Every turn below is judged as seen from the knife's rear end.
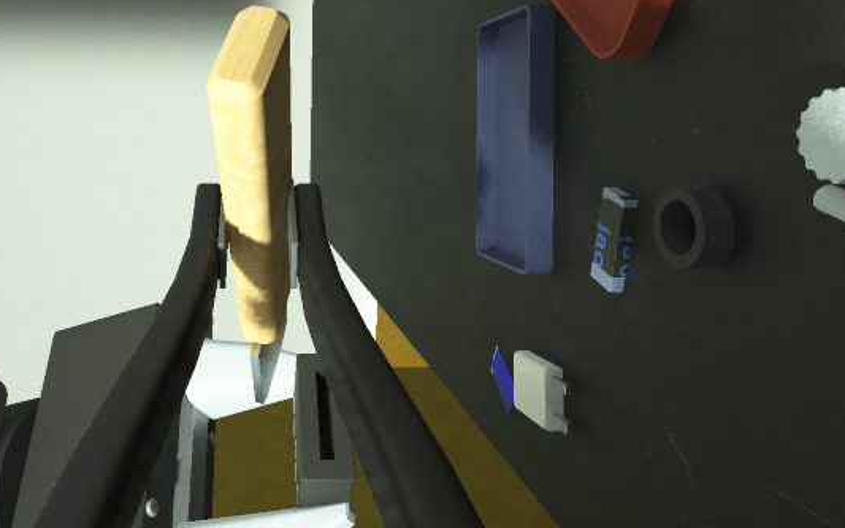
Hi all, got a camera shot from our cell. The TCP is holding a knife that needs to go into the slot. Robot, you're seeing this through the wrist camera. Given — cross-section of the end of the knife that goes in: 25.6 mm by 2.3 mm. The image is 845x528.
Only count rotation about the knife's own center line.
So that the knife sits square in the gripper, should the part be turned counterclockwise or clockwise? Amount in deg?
counterclockwise, 16 deg

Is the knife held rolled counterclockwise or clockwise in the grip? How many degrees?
clockwise, 16 deg
